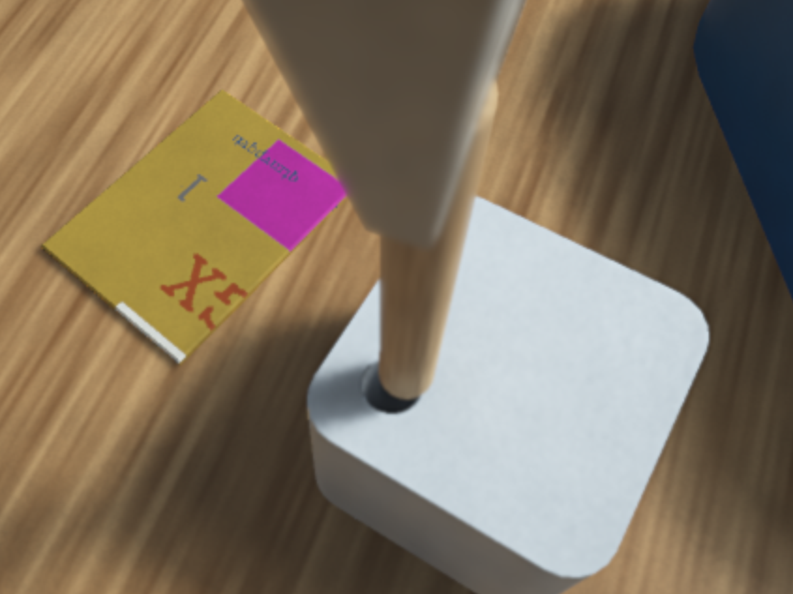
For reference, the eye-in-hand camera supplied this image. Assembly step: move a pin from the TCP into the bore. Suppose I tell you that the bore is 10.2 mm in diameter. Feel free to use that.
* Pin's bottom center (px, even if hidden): x=406, y=373
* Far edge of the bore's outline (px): x=395, y=358
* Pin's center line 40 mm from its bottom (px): x=417, y=281
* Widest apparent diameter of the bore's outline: 59 px
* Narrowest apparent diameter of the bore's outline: 55 px
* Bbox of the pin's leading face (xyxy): [383, 351, 429, 395]
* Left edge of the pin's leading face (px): x=383, y=369
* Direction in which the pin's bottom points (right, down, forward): [0.06, 0.39, 0.92]
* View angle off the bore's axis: 21°
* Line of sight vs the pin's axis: 17°
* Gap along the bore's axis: 4 mm
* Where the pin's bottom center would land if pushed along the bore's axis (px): x=405, y=381
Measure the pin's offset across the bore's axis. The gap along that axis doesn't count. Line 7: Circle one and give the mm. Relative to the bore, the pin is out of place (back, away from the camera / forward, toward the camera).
Back, away from the camera, 1 mm
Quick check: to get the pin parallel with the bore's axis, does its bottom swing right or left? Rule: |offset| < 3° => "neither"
neither
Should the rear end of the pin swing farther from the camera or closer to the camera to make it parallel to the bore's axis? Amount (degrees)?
Farther, 6°
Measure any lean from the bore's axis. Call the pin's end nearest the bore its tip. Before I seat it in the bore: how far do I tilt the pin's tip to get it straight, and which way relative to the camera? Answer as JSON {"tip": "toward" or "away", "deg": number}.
{"tip": "toward", "deg": 6}
